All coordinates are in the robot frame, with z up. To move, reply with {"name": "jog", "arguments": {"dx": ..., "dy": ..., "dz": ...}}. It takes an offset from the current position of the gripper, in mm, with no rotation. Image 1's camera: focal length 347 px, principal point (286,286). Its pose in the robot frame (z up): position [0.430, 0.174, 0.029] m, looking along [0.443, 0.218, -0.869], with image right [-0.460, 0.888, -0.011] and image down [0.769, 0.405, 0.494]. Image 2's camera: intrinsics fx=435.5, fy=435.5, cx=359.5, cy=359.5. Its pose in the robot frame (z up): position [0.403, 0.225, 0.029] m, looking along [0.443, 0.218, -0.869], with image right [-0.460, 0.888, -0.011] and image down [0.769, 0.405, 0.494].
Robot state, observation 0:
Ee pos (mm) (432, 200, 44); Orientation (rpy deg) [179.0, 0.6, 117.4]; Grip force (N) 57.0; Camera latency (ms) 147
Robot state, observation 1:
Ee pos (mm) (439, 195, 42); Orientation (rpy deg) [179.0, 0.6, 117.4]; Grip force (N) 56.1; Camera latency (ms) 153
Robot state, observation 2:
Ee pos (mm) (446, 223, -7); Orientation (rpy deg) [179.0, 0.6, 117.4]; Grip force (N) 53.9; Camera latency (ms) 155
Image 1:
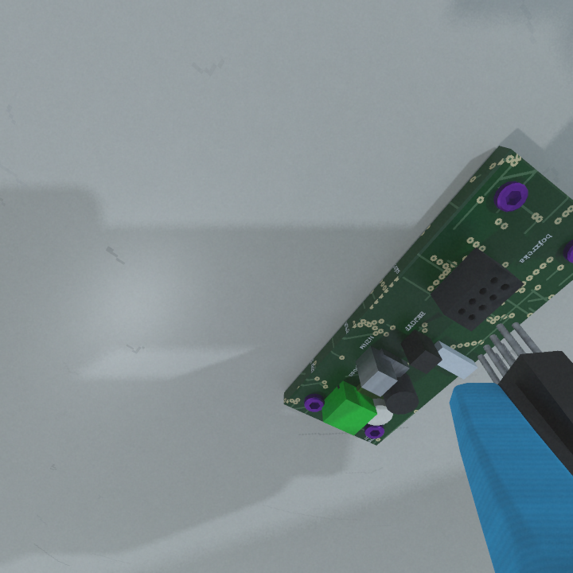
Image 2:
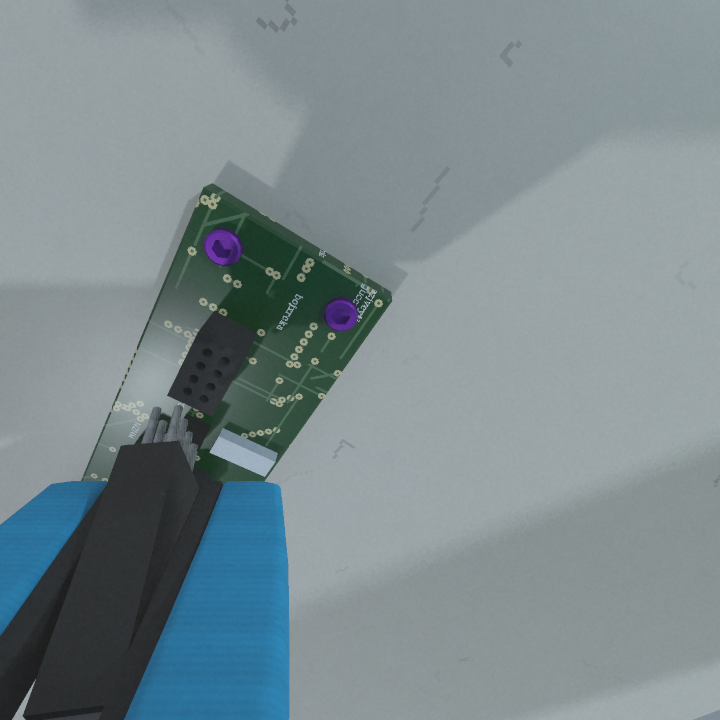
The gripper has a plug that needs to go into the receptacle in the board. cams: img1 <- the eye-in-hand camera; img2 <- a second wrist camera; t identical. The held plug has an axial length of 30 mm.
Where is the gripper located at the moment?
(446, 223, -7)
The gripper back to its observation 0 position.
{"name": "jog", "arguments": {"dx": -14, "dy": -23, "dz": 51}}
